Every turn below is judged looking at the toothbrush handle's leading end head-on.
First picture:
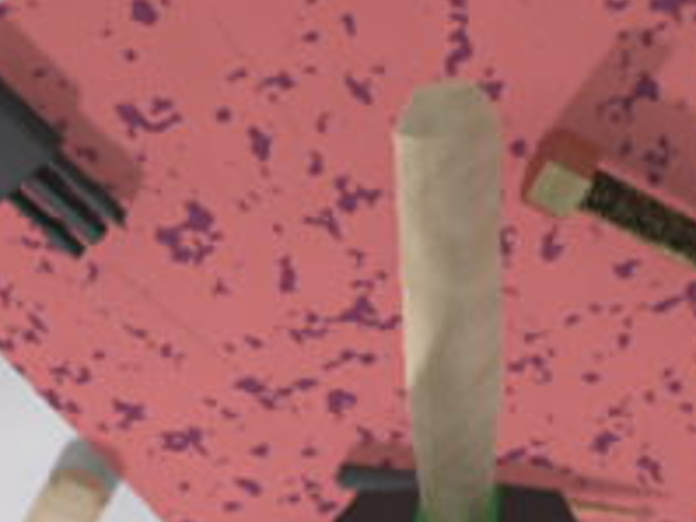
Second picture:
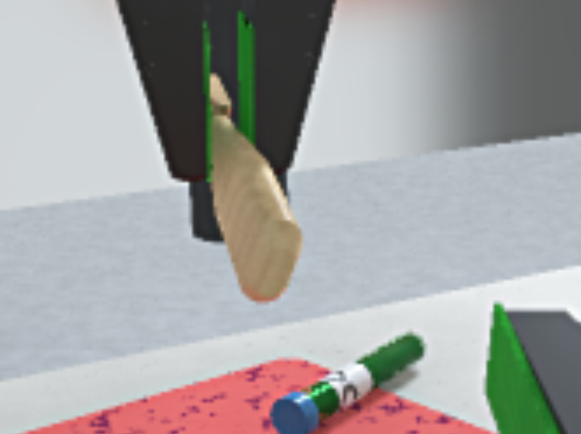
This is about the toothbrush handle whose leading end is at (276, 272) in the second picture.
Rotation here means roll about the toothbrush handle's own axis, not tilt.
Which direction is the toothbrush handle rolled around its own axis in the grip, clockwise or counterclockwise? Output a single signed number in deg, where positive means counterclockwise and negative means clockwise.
-19
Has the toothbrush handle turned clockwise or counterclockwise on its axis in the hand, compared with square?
clockwise
